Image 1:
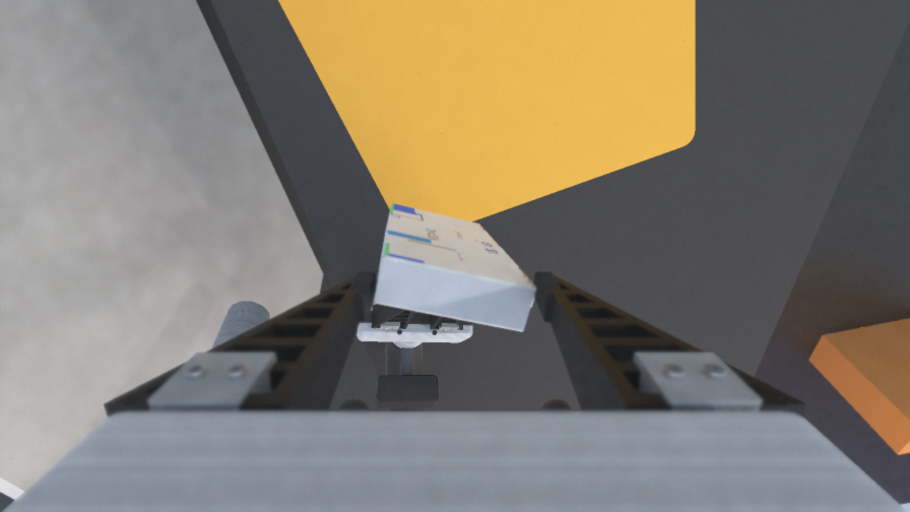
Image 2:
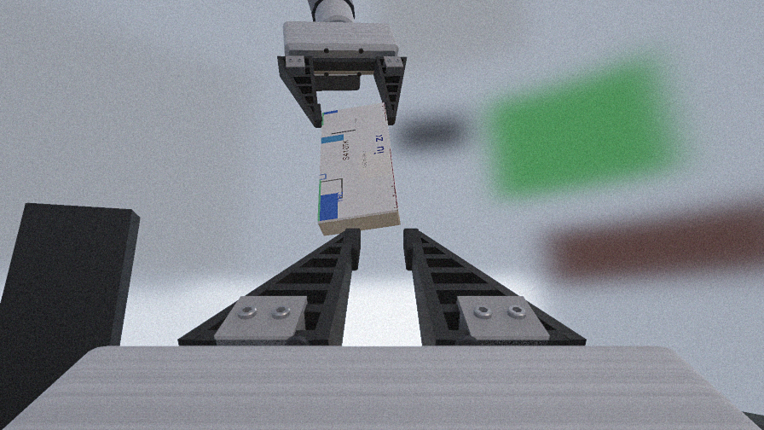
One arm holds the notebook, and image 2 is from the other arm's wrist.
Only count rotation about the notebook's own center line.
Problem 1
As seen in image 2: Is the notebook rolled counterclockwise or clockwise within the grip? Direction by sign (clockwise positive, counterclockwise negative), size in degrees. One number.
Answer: -15

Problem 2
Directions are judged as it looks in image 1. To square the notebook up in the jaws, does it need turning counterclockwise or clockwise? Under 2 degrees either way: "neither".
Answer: Counterclockwise

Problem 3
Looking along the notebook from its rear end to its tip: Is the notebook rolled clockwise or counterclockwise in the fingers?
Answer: Clockwise

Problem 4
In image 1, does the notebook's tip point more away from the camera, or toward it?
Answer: Away
